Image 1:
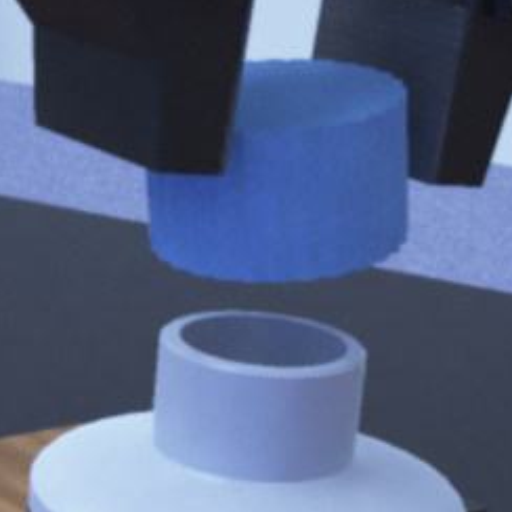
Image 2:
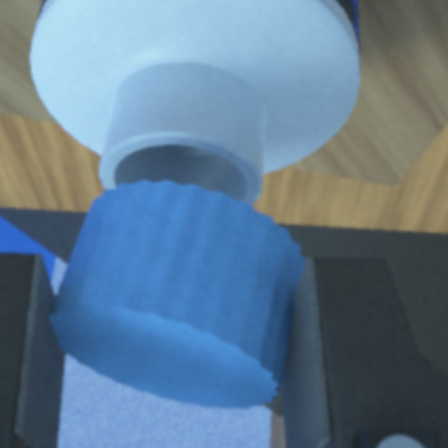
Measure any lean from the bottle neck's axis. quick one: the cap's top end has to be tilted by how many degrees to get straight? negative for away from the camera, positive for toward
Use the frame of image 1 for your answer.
-6°
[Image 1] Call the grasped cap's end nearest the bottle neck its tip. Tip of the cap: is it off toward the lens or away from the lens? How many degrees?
Away from the lens, 6°
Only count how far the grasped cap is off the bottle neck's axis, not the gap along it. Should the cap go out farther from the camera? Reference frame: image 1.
No
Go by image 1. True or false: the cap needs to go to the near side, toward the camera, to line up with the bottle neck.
True
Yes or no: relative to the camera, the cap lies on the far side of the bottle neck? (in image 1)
Yes
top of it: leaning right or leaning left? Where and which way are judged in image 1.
left
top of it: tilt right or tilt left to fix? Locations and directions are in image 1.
right
